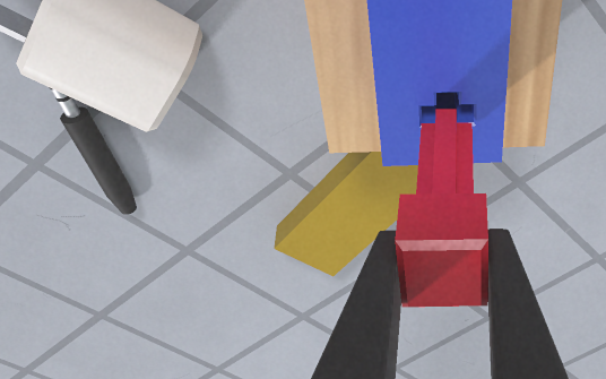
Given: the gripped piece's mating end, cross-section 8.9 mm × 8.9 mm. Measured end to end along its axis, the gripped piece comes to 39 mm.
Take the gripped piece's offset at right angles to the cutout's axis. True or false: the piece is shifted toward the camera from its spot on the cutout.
False
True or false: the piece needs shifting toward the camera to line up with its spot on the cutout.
True
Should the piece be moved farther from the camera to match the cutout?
No
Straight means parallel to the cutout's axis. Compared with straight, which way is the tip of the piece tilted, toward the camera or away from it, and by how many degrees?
Away from the camera, 8°
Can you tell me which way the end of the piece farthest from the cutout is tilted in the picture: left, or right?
Left
